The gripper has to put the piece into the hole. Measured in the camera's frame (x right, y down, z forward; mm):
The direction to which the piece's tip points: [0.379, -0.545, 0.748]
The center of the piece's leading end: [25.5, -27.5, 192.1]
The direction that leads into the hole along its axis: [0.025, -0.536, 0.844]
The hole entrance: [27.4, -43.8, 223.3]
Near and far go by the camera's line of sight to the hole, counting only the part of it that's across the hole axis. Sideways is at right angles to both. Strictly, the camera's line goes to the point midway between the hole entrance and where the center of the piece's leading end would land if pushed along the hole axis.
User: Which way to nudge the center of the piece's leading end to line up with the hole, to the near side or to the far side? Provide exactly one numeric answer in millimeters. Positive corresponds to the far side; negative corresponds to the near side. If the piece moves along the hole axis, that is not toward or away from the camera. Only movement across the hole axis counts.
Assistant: 3.1
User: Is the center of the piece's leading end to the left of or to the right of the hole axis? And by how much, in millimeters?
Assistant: 0.2 mm left
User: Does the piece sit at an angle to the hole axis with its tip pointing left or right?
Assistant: Right
